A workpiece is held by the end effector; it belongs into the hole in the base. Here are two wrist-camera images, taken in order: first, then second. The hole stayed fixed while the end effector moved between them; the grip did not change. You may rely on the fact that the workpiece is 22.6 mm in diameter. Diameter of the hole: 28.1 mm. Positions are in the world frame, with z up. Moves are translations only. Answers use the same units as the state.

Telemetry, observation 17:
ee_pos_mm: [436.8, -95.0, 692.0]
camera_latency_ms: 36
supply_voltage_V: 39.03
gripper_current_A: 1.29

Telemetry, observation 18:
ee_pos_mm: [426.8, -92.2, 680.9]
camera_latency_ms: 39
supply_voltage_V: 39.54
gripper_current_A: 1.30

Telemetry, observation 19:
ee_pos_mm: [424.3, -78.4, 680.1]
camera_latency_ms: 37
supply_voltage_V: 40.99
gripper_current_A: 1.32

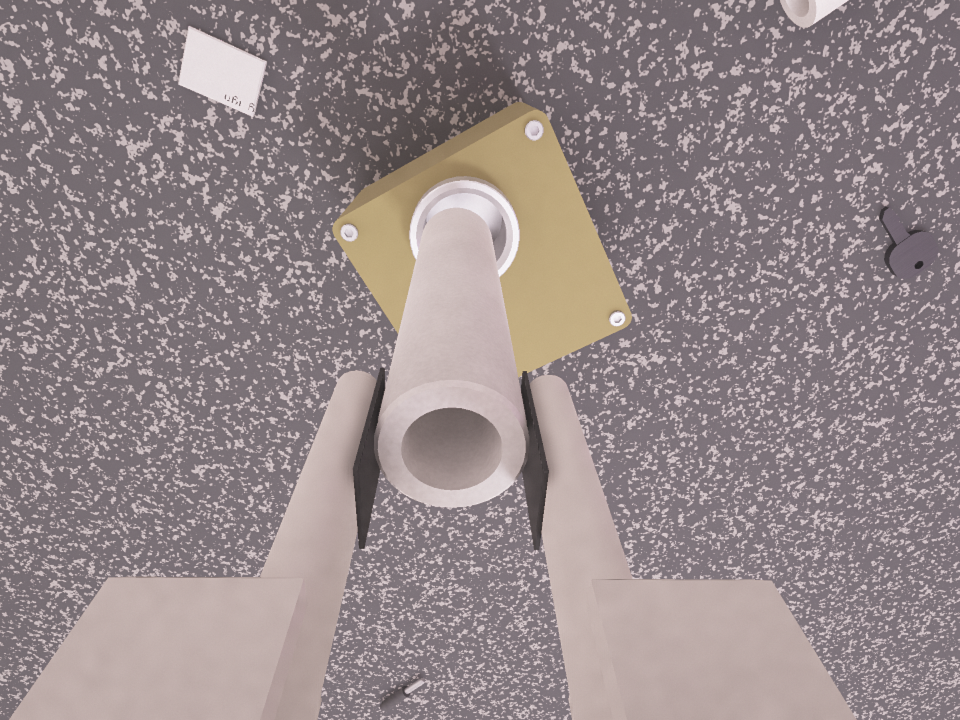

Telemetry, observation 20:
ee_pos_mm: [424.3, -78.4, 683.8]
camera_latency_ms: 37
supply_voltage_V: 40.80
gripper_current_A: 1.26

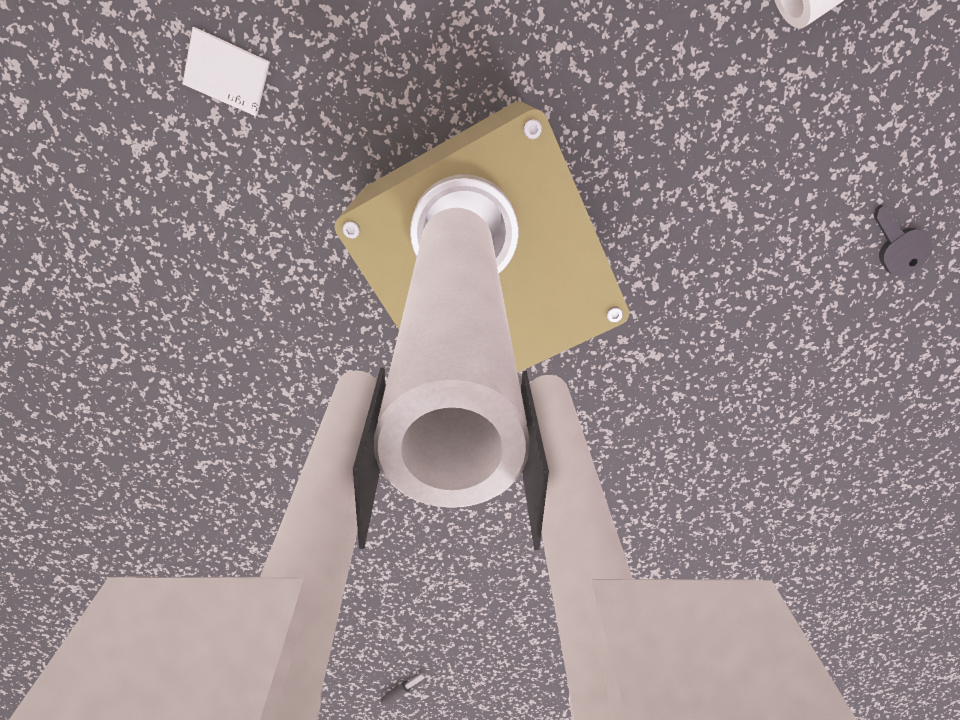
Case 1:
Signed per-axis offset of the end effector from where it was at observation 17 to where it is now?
[-12.5, 16.6, -8.2]
